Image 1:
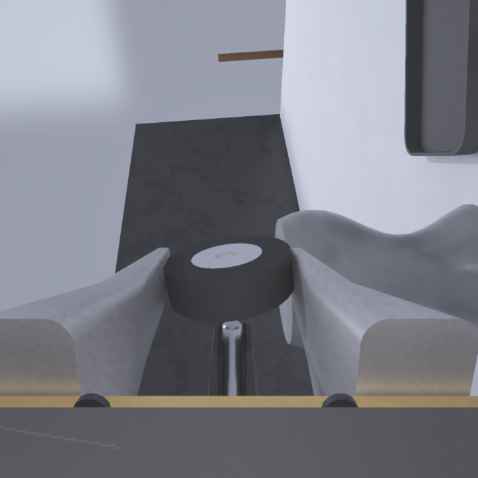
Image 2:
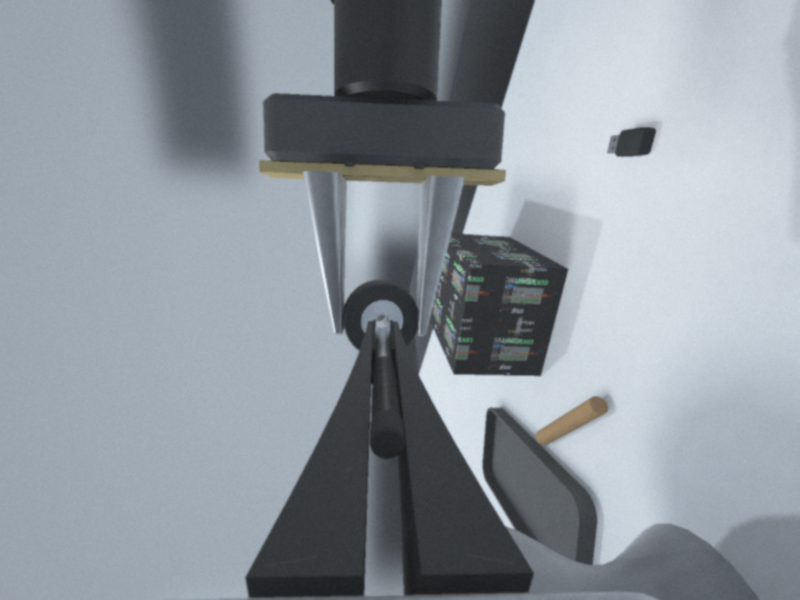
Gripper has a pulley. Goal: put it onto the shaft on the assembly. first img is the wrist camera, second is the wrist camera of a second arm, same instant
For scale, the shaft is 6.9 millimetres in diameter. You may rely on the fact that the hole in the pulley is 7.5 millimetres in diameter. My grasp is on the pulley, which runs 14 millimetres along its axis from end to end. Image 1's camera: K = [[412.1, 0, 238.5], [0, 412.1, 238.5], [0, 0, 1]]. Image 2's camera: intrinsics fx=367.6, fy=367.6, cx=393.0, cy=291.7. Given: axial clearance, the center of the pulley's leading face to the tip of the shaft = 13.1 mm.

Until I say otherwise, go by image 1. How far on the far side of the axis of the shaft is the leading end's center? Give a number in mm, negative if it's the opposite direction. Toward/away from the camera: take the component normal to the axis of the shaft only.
-3.0

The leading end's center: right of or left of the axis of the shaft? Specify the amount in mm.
Right, 0.1 mm
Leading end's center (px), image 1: (232, 292)
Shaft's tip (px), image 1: (232, 323)
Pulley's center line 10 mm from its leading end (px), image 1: (228, 265)
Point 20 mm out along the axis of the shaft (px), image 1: (231, 270)
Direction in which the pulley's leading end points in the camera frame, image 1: [0.13, 0.95, 0.29]
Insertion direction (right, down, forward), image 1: [0.00, 0.96, 0.29]
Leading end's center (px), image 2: (382, 321)
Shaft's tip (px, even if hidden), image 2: (382, 333)
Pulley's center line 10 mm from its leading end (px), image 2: (379, 316)
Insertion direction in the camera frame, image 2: [0.04, 0.18, -0.98]
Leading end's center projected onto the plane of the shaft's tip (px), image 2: (382, 328)
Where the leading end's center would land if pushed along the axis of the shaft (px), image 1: (232, 327)

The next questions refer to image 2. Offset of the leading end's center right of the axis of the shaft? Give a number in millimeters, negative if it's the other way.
0.4

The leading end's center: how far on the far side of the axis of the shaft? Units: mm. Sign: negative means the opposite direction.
-3.0

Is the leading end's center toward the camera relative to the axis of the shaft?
Yes
